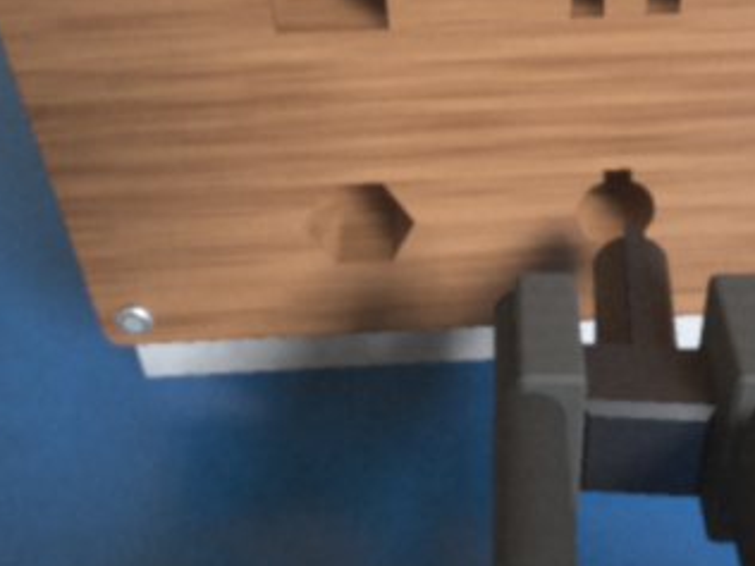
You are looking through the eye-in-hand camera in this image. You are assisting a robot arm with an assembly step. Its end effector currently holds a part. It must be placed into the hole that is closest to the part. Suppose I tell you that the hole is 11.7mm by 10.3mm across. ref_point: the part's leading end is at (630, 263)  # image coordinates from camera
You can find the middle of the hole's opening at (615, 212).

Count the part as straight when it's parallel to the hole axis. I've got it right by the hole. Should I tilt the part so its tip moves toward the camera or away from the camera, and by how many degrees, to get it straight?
Tip toward the camera, 2°

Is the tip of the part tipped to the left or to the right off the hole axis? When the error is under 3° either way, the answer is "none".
right

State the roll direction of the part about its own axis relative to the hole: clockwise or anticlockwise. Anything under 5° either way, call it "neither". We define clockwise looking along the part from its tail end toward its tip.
neither
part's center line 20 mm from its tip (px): (638, 379)
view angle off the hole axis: 35°
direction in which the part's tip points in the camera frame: [0.07, -0.59, 0.80]

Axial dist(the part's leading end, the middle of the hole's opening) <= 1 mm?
no
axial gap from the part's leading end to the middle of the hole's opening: 11 mm
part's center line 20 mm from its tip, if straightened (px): (659, 379)
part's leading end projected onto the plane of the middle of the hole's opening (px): (617, 209)
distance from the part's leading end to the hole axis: 0 mm
